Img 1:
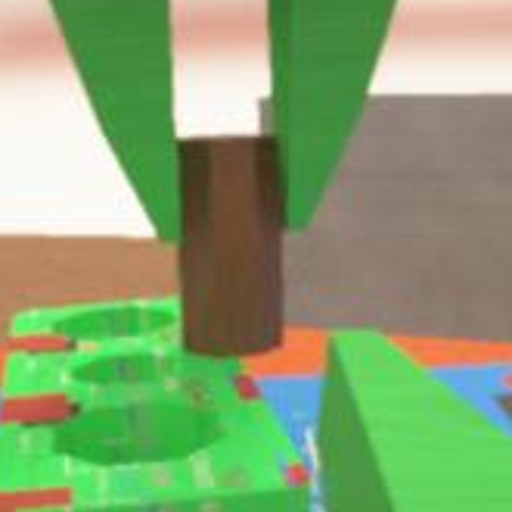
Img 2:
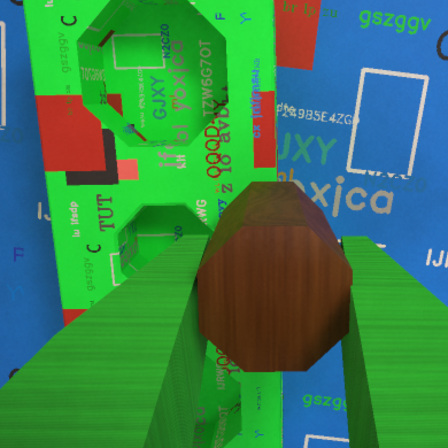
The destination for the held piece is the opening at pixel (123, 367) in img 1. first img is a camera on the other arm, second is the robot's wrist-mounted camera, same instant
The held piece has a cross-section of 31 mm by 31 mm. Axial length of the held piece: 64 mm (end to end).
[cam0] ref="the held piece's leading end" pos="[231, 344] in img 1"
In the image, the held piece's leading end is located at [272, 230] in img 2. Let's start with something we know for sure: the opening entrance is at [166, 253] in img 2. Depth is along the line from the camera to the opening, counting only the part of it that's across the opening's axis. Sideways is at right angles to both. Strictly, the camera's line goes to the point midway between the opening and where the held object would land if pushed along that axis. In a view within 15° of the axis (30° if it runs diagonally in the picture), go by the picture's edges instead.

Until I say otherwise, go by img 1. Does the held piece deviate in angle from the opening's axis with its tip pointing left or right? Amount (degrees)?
left, 2°
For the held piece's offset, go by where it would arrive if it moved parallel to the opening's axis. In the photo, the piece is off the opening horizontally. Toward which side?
The right side
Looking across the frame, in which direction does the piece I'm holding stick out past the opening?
To the right.
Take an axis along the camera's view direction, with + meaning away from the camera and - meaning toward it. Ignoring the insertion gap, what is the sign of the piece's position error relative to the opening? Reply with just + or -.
+
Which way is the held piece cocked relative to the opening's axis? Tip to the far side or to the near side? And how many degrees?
near side, 2°
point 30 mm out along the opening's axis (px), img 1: [115, 269]
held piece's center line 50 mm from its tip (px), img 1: [226, 183]
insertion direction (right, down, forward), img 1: [0.08, 0.97, 0.25]
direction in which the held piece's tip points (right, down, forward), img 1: [0.05, 0.97, 0.22]
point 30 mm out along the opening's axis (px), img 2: [143, 286]
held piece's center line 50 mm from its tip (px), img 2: [274, 279]
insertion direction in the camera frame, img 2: [0.01, -0.25, 0.97]
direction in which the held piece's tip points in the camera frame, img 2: [-0.02, -0.23, 0.97]
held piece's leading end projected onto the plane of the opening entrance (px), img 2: [272, 229]
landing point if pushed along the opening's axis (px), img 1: [231, 350]
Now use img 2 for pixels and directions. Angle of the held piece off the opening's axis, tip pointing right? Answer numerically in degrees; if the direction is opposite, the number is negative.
-1
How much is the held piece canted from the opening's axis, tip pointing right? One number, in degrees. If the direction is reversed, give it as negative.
-1
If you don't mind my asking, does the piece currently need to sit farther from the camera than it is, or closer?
farther
